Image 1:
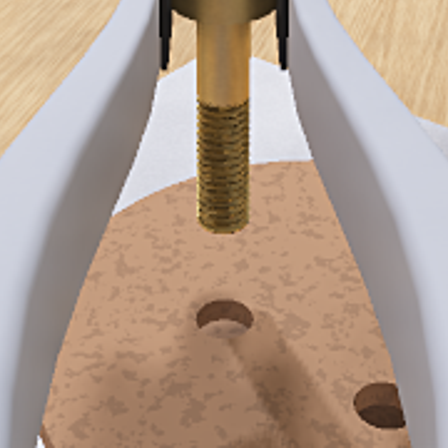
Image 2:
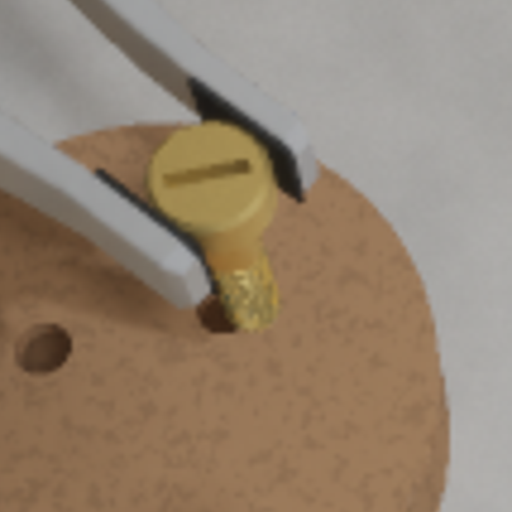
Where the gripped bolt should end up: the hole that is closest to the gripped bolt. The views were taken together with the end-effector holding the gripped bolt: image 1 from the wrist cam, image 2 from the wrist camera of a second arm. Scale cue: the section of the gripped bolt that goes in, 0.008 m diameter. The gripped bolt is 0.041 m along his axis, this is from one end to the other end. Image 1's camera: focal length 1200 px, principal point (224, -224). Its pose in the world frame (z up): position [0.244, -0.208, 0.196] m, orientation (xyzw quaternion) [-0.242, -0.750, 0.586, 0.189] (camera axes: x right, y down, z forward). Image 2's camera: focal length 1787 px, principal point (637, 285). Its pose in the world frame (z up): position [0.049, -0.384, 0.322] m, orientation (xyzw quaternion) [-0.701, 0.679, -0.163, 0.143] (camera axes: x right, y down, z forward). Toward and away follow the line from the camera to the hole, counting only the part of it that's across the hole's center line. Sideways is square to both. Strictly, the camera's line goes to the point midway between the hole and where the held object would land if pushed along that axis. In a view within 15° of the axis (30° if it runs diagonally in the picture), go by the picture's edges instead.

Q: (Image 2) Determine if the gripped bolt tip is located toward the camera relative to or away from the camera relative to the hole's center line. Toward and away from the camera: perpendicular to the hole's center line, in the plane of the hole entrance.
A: toward
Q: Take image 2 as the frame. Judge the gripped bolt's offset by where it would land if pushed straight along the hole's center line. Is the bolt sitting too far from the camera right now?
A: No
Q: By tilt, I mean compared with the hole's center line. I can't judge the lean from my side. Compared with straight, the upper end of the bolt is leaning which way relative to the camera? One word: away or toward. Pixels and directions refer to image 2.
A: toward
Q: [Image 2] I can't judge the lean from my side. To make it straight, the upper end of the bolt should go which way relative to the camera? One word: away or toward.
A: away
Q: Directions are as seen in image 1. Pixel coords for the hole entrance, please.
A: (224, 318)
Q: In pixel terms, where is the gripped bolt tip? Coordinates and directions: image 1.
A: (223, 220)
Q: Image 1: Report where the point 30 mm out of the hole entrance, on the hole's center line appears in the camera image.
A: (224, 130)
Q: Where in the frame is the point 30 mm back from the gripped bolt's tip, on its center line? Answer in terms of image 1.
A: (223, 30)
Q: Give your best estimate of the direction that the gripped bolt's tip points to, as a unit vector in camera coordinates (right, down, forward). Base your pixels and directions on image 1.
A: [0.00, 0.98, 0.21]
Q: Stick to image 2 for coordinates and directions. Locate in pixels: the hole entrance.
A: (225, 308)
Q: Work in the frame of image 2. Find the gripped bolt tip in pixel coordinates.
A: (253, 307)
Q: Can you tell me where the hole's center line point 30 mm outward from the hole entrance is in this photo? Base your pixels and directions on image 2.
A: (185, 215)
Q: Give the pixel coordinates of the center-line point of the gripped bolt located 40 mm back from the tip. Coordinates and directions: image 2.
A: (208, 177)
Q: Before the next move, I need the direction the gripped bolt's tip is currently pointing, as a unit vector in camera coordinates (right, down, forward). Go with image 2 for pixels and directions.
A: [-0.06, 0.40, 0.91]
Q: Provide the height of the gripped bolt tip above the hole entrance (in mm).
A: 10.7 mm
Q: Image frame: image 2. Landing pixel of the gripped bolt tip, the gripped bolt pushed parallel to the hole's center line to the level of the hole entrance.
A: (265, 337)
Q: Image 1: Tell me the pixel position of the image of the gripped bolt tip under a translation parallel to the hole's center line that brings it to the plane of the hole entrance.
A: (223, 283)
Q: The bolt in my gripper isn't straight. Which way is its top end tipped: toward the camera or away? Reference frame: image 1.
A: Away from the camera.
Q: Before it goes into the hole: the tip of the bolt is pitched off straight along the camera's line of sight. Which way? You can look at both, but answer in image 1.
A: Toward the lens
